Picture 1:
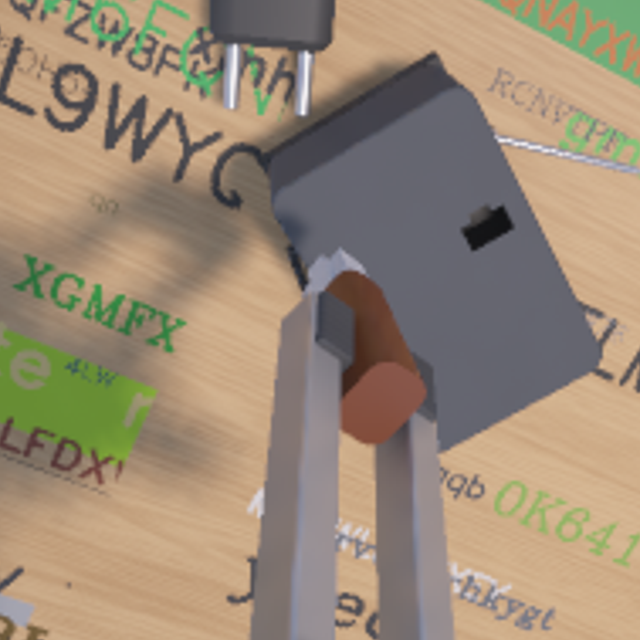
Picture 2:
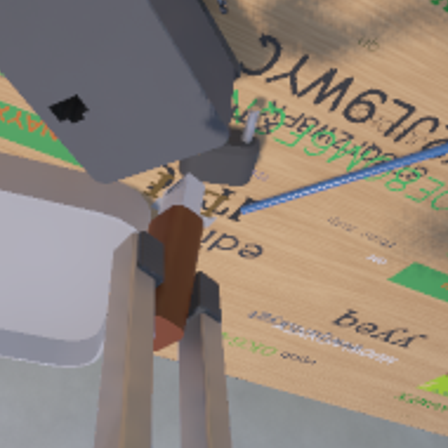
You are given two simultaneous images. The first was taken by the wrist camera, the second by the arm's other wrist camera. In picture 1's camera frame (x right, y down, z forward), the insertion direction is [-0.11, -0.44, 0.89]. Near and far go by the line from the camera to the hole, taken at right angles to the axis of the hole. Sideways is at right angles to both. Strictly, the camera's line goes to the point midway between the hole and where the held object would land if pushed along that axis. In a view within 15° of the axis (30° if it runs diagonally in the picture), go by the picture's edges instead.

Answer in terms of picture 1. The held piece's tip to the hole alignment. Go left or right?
Right
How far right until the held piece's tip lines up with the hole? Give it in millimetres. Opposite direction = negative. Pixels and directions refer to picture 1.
+37
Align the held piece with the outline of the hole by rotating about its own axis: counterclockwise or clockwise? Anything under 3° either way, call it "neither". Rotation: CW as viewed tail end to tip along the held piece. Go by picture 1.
Clockwise
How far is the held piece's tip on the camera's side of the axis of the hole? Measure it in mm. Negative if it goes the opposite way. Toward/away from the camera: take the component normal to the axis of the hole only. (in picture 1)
+19
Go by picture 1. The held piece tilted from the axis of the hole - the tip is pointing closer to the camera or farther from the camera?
Closer
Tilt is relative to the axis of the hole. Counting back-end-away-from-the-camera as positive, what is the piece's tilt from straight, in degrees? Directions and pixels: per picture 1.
4.3 degrees
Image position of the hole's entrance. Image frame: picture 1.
(487, 228)
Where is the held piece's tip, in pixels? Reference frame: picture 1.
(333, 276)
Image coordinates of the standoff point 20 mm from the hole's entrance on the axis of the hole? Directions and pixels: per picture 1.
(508, 255)
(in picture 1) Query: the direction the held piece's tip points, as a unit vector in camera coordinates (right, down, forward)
[-0.17, -0.48, 0.86]
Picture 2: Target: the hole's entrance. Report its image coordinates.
(68, 108)
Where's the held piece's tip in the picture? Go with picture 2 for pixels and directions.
(184, 188)
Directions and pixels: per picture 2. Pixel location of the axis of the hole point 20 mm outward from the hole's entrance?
(55, 150)
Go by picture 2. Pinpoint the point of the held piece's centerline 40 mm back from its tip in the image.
(161, 291)
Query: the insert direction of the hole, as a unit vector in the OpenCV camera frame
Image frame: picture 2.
[0.11, -0.81, 0.58]
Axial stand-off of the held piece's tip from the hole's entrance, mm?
31 mm
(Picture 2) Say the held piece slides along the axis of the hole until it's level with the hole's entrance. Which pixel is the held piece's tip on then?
(193, 119)
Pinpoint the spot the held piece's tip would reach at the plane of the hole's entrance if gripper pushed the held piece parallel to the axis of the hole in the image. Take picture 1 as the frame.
(322, 232)
